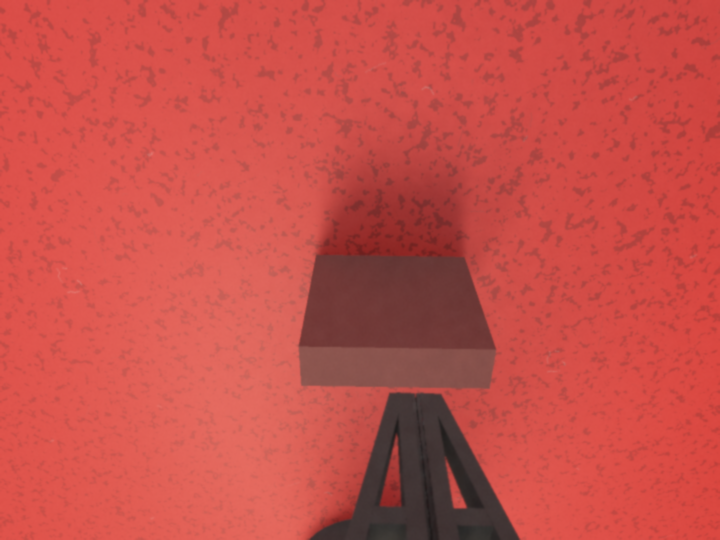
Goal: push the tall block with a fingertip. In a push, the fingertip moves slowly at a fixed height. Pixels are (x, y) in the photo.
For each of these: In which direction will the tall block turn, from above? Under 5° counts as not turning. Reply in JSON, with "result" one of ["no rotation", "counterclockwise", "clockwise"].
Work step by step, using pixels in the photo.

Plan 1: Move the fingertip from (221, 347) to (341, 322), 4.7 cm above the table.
Center of mass: (392, 313)
Looking along the push, its line passes 1.1 cm left of the center of mass.
Pushing on the left turns it clockwise.
Answer: {"result": "clockwise"}
